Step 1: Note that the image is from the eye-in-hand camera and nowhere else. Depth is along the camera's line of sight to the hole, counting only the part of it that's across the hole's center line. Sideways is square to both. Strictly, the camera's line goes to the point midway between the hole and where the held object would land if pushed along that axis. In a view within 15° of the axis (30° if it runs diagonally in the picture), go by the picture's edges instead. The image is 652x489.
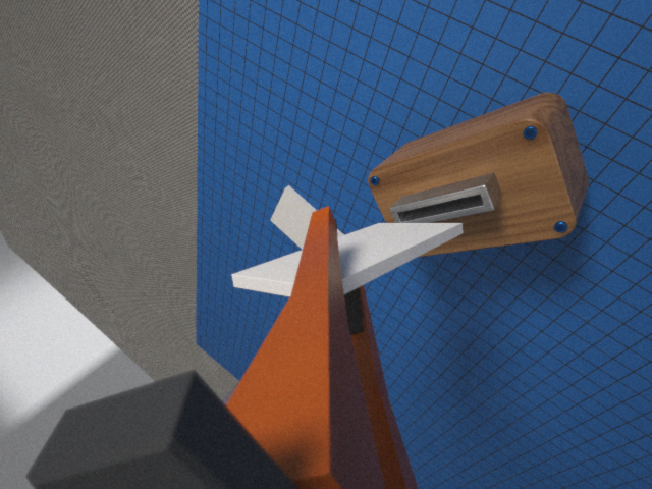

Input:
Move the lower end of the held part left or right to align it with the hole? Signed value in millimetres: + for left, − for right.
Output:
-1.0
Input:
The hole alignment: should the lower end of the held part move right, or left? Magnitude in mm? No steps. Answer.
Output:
Right, 1.0 mm
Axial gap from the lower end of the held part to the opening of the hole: 9.6 mm
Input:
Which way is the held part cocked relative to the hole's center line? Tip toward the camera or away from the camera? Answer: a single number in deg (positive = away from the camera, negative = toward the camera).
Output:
10
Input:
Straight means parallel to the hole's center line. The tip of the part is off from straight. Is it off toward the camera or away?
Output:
away
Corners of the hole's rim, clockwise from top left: (396, 213), (479, 194), (483, 205), (400, 222)
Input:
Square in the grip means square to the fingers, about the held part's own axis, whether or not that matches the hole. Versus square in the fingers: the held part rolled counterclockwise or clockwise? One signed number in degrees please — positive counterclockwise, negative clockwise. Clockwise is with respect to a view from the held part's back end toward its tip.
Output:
1
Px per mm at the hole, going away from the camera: 2.0
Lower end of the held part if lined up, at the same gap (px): (428, 220)
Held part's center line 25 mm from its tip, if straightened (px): (391, 259)
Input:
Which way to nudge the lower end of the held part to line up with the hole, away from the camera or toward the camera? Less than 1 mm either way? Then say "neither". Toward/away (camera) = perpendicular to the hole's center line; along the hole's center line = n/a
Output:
Toward
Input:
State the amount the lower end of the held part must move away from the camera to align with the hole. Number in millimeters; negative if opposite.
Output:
-5.9
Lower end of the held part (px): (418, 227)
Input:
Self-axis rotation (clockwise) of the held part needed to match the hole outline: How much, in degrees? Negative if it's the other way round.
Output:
-10
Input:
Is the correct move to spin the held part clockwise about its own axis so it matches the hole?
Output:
No
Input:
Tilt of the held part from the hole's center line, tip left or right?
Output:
Right
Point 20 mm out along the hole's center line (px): (417, 232)
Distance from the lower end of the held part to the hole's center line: 6.0 mm
